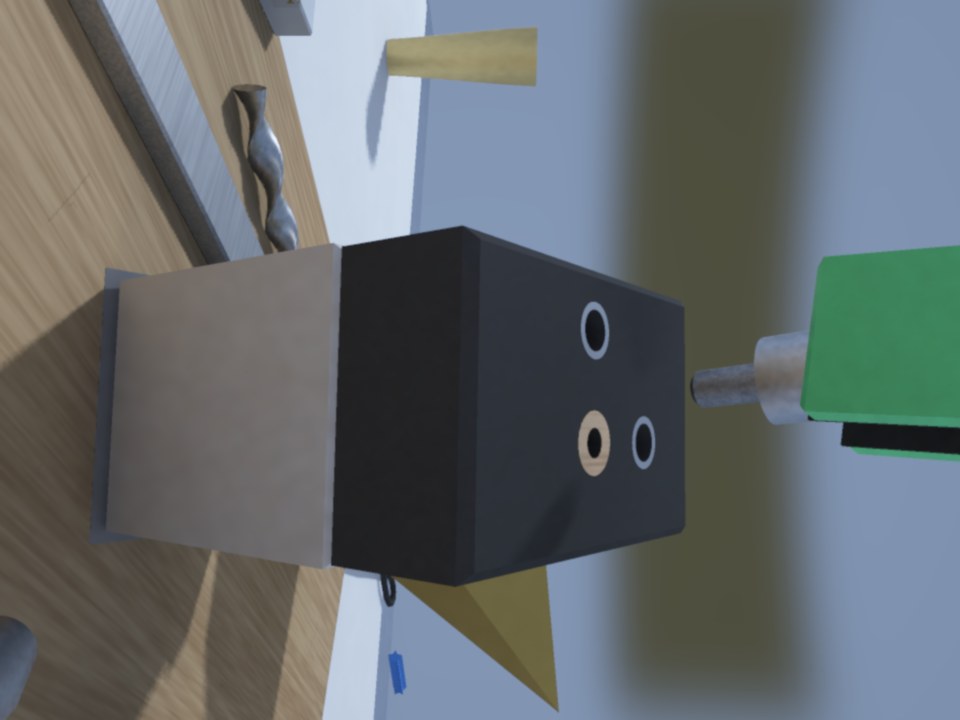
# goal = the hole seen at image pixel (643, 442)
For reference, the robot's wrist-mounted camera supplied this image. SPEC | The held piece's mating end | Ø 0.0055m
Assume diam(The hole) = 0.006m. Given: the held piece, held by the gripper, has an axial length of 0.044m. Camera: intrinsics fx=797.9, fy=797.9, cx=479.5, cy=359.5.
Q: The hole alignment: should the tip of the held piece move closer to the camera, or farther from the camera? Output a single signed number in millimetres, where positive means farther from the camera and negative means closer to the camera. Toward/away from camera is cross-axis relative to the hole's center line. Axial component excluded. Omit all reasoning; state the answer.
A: 0.8
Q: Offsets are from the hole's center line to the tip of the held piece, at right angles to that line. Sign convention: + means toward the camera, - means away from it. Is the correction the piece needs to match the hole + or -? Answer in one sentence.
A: The correction is -.
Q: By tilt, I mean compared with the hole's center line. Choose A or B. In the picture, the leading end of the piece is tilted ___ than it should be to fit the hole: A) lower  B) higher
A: A
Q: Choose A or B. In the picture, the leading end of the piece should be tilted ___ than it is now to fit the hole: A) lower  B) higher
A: B
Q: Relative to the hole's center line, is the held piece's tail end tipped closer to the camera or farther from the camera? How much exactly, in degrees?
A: 1 degree closer
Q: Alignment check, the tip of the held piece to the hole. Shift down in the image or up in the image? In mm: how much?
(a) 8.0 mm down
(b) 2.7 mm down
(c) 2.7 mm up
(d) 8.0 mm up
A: a
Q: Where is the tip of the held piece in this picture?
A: (695,390)
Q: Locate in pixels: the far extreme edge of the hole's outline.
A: (651,442)
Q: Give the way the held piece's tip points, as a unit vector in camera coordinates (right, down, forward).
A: [-0.78, 0.14, 0.60]
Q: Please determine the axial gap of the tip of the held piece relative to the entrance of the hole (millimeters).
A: 8.8
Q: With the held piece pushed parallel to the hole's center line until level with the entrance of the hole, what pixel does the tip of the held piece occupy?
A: (640,390)
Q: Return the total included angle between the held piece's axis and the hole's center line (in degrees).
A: 6
